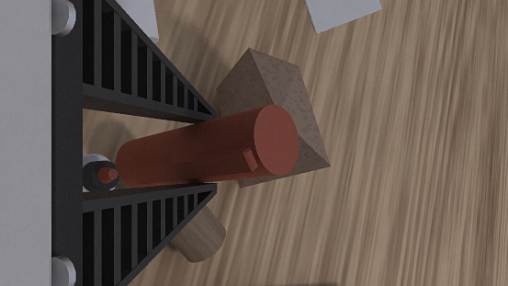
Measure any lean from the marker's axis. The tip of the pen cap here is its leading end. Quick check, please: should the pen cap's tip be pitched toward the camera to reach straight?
No
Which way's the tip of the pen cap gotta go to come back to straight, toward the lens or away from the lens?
Away
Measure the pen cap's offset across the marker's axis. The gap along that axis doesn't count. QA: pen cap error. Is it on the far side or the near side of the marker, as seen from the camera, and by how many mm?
Far side, 3.0 mm
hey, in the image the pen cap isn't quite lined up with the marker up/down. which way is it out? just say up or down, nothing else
up
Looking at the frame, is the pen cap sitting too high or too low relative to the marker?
Too high
